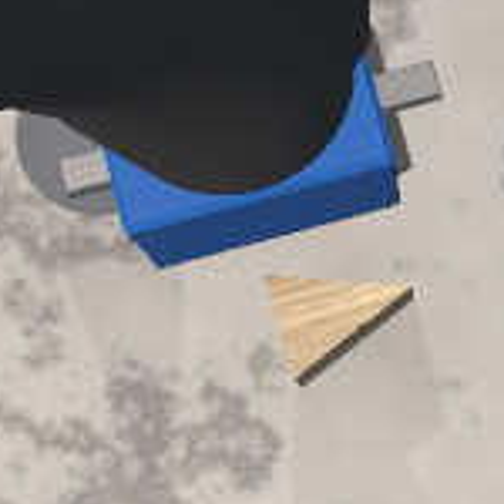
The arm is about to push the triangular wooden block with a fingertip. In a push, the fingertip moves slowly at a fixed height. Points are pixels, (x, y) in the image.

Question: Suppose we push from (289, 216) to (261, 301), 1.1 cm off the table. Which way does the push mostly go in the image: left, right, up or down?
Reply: down

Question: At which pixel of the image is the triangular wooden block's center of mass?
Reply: (326, 319)

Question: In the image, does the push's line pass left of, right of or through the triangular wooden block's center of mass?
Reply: Left of it

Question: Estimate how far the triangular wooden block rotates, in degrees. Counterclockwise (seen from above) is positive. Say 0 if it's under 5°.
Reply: 35
